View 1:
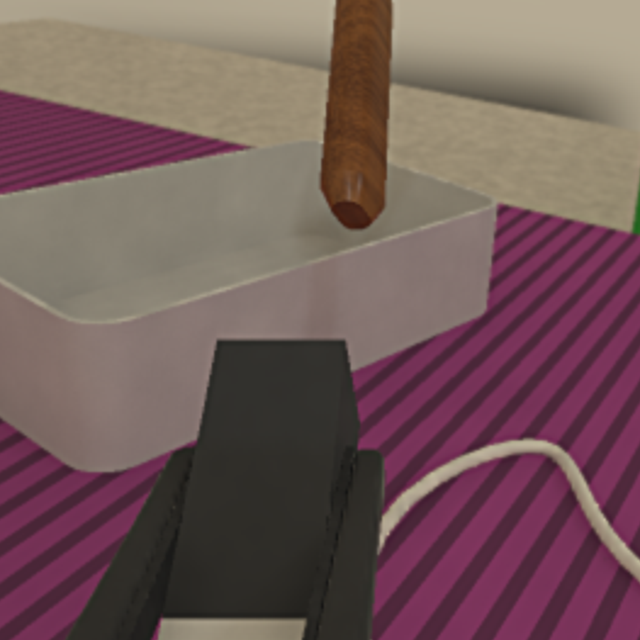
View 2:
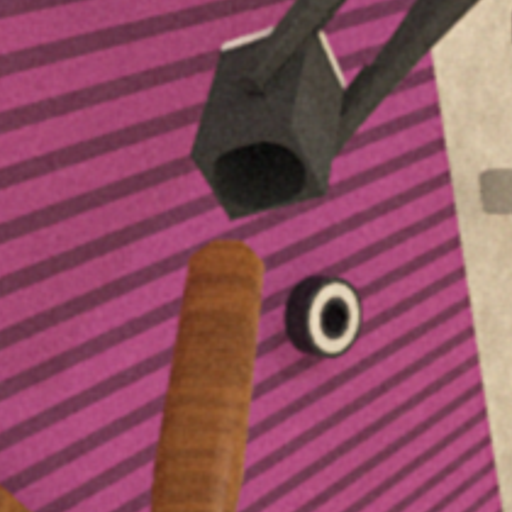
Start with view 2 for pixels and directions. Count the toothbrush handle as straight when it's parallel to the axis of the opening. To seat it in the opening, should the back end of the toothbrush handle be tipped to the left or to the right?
left

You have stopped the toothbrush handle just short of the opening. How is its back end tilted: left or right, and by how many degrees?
Right, 4°

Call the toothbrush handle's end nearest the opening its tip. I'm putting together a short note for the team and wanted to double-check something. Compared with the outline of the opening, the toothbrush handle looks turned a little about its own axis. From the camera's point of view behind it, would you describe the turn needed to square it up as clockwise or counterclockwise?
Counterclockwise

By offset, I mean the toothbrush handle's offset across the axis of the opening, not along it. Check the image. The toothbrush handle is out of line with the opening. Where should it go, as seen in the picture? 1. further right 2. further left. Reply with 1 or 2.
1

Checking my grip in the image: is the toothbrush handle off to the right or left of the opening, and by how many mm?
Left, 2.1 mm

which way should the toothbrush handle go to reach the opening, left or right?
right

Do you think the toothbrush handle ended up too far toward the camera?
Yes

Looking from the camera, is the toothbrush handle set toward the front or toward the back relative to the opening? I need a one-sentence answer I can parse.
It is set toward the front.

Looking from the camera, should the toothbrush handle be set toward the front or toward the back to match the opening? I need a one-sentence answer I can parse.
It should be set toward the back.
